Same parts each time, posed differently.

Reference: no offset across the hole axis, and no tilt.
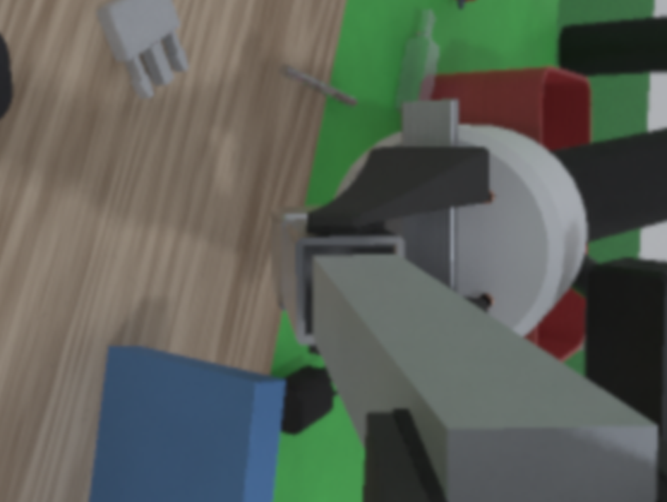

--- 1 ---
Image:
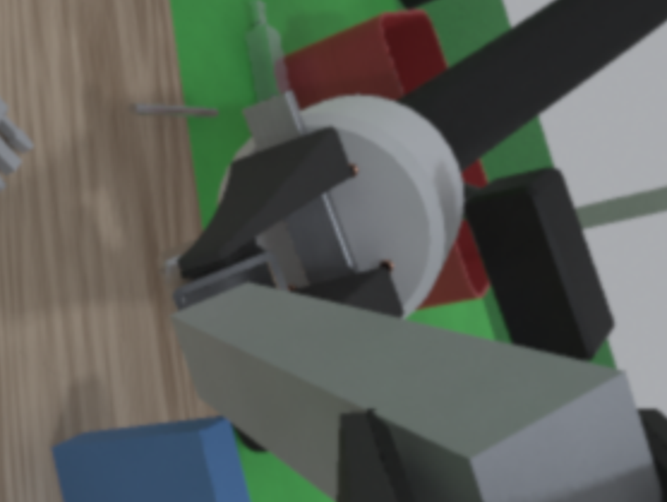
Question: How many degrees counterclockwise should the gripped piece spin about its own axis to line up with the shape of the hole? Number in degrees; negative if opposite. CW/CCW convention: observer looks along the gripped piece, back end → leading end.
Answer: 2.1
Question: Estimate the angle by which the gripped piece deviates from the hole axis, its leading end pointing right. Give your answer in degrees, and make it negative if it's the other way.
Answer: -12.4
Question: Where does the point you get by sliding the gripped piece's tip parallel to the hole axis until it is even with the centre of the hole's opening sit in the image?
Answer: [218, 330]

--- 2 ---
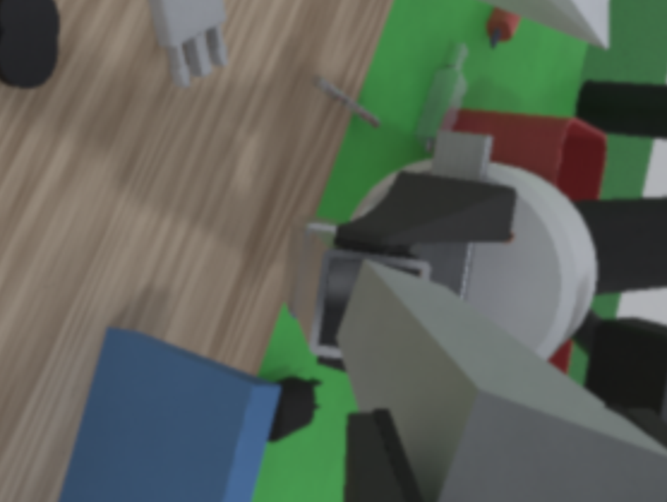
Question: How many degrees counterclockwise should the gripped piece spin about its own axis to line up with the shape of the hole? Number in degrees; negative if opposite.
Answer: 10.9
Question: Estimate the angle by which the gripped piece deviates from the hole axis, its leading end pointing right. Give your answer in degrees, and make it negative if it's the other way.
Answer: 4.8
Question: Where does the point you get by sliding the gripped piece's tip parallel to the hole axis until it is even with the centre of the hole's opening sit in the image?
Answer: [383, 305]

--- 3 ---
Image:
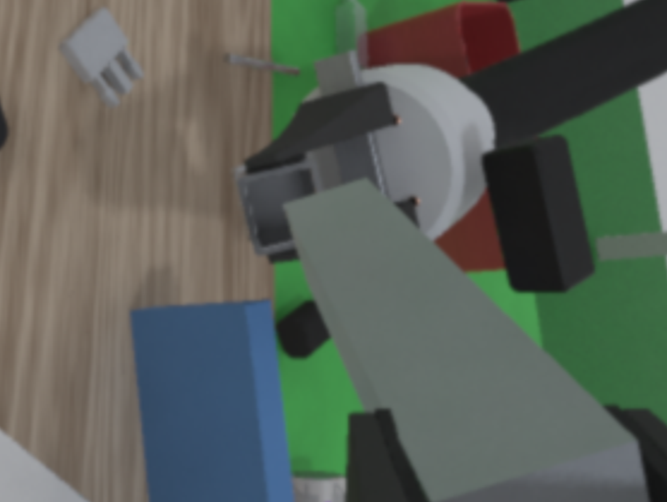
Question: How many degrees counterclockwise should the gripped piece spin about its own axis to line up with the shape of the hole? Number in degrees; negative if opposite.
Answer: -3.8
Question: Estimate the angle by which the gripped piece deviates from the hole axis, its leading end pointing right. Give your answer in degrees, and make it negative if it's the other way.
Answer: -3.0
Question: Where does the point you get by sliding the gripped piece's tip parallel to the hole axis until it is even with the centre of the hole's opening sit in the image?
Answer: [302, 203]

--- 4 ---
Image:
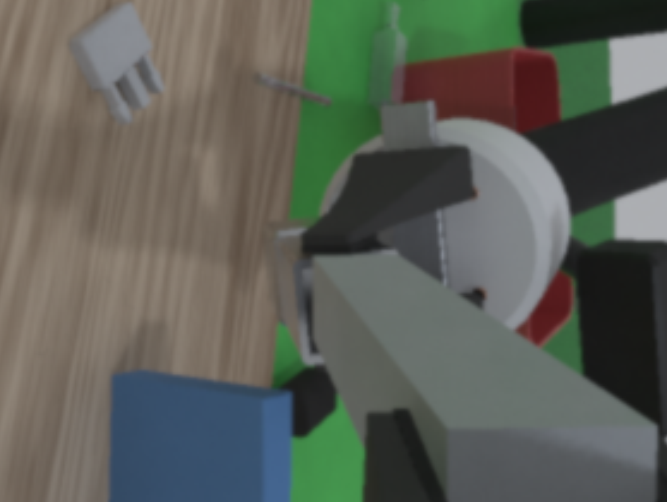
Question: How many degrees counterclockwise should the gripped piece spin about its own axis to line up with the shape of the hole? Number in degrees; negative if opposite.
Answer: 5.4
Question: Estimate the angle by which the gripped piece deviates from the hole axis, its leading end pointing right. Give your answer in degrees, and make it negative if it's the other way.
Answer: 2.1
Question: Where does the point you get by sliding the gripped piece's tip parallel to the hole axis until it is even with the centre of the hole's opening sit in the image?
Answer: [347, 288]

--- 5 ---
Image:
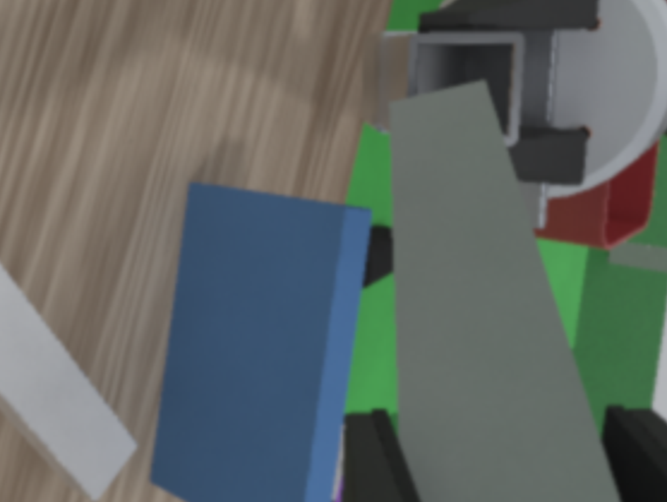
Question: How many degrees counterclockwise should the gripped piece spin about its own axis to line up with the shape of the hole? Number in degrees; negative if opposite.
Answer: -16.8
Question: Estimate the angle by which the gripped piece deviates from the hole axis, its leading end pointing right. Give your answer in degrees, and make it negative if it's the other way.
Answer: 7.8
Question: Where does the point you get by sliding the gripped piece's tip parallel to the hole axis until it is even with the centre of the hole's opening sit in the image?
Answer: [427, 124]

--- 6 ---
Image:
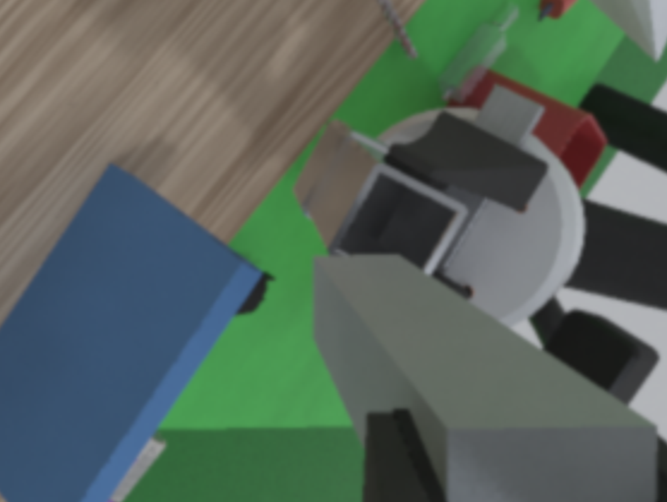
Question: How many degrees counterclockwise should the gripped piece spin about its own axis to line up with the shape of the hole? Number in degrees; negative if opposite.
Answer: -28.0
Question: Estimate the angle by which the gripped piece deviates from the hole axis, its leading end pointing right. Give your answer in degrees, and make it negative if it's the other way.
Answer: 0.7
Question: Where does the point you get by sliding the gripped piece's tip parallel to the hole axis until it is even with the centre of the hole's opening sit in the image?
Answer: [345, 277]

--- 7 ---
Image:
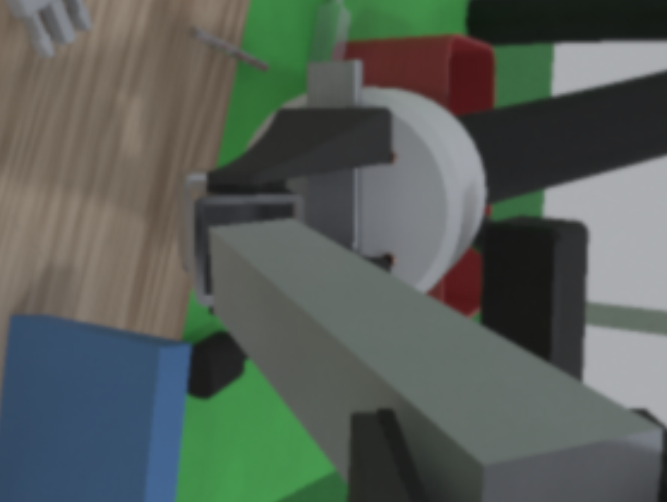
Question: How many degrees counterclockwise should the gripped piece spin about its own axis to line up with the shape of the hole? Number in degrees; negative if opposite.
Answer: -2.7
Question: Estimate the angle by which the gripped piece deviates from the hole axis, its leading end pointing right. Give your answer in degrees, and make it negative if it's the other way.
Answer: -8.8
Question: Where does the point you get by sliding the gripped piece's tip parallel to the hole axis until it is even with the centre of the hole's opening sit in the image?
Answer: [247, 257]
